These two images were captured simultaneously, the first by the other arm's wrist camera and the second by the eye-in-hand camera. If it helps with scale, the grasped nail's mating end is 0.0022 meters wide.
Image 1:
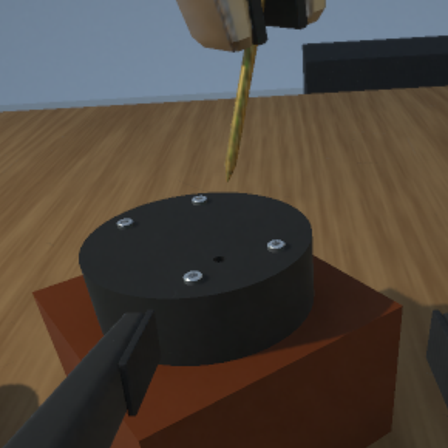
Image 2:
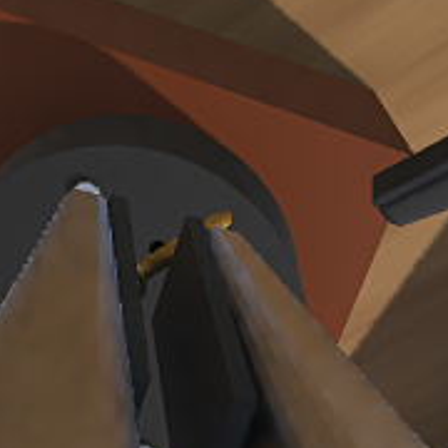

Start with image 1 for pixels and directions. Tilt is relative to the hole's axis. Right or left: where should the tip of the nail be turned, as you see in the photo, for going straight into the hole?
right
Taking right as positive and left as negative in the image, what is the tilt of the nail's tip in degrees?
-18°
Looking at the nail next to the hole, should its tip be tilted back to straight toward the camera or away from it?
Its tip should be tilted back away from the camera.
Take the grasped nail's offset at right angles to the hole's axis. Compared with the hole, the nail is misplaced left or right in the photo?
Right
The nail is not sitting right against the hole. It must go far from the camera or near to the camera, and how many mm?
Far from the camera, by 19 mm.
